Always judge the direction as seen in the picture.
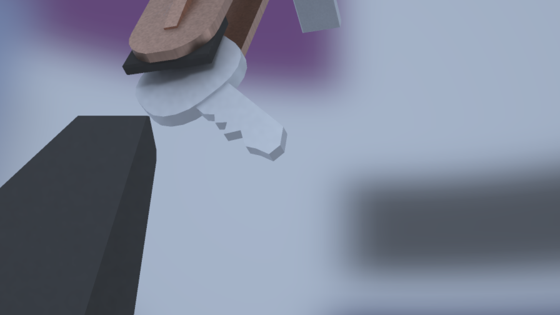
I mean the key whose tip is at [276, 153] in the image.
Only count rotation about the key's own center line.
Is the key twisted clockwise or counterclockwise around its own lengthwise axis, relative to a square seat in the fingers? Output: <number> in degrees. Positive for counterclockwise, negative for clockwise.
7
